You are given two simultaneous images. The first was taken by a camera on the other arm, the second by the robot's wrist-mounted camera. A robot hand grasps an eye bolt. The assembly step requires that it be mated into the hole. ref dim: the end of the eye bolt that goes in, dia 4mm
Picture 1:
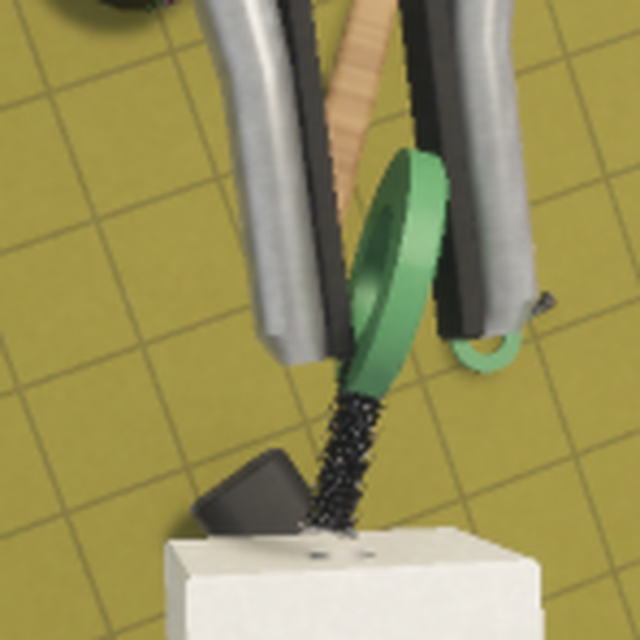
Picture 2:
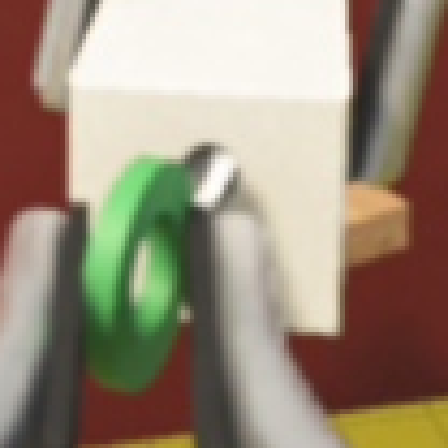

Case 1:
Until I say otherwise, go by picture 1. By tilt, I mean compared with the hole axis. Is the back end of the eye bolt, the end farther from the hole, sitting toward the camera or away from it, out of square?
Away from it

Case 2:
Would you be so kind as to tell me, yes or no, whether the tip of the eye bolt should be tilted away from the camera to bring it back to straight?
Yes

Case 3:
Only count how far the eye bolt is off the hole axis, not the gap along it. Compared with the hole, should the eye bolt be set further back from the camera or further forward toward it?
Further back

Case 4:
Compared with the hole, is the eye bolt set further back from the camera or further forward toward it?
Further forward

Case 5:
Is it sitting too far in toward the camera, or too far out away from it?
Too far in toward the camera

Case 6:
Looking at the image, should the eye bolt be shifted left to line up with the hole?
No

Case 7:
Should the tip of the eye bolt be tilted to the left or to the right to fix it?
The tip should be tilted to the right.
